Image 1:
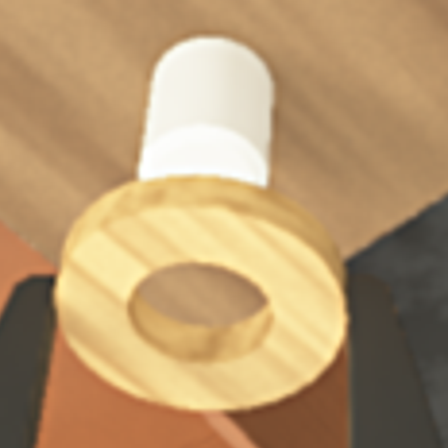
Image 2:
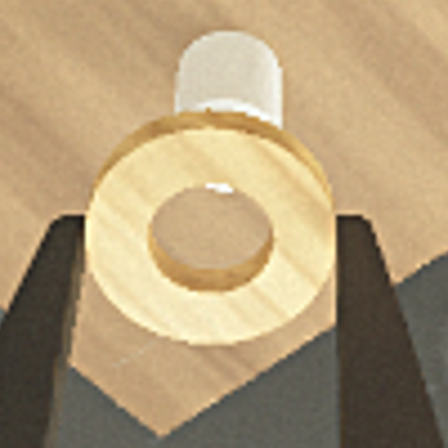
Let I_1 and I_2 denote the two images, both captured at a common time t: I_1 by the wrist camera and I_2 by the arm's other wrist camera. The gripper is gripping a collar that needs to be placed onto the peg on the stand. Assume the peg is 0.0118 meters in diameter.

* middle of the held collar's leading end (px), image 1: [204, 277]
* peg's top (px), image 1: [203, 185]
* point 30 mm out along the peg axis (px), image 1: [181, 407]
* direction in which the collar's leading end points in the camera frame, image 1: [0.04, -0.72, 0.69]
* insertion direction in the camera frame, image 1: [0.01, -0.66, 0.75]
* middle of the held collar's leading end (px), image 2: [211, 217]
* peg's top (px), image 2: [224, 150]
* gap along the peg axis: 12.9 mm
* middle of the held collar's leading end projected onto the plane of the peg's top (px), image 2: [215, 147]
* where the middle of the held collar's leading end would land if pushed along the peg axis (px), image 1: [213, 189]
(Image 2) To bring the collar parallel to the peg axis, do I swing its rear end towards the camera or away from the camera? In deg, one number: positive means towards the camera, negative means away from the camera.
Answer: -5
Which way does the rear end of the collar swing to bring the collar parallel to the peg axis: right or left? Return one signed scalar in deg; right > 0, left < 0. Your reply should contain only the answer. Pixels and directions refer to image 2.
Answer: -1
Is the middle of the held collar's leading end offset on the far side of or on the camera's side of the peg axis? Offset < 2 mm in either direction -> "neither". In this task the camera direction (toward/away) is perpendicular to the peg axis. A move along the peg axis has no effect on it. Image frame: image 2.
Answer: neither
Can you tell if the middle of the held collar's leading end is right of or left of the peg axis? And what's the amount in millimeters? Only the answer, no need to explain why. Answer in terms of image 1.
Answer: right, 0.9 mm
